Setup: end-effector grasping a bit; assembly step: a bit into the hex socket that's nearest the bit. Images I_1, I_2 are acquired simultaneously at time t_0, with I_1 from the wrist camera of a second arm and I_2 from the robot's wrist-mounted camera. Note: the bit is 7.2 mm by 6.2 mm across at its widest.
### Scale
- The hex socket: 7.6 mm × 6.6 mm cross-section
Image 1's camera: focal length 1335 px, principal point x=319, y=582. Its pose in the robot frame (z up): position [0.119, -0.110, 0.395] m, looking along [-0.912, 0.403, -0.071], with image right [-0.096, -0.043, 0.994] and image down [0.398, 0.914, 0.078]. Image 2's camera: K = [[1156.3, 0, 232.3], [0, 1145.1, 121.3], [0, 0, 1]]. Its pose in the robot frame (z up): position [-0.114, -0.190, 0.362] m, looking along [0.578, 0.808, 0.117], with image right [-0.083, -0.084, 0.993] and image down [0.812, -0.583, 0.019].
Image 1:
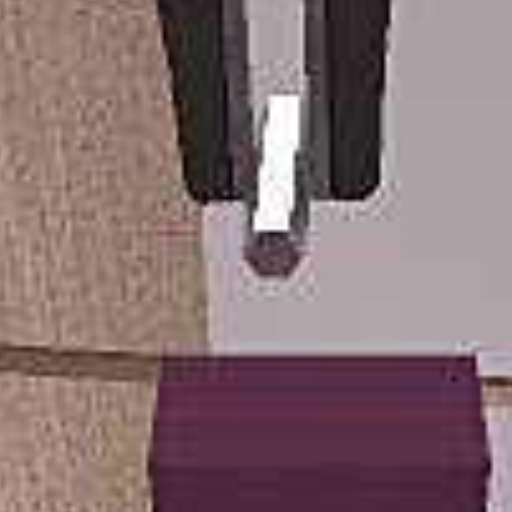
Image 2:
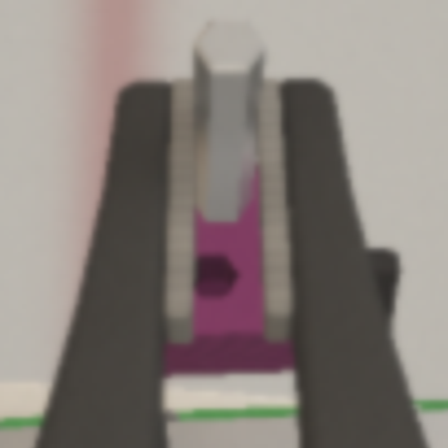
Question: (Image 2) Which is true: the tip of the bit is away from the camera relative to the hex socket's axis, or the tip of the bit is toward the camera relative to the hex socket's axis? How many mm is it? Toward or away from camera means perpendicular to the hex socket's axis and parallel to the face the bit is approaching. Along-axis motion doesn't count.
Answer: toward, 3 mm
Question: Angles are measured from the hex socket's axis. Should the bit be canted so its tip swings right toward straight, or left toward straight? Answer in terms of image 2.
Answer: Right
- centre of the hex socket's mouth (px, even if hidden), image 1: x=253, y=428
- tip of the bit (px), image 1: x=273, y=256
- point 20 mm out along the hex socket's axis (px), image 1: x=260, y=312
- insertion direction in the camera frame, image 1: [0.00, 0.70, -0.71]
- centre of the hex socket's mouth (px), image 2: x=212, y=275
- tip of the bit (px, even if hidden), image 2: x=221, y=200
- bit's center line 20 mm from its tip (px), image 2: x=226, y=110
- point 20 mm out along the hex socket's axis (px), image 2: x=211, y=207
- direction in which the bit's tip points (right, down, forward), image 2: [-0.03, 0.54, 0.84]
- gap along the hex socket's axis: 27 mm
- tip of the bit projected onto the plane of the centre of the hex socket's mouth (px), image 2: x=222, y=293
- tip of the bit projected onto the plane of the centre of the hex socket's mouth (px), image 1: x=266, y=404
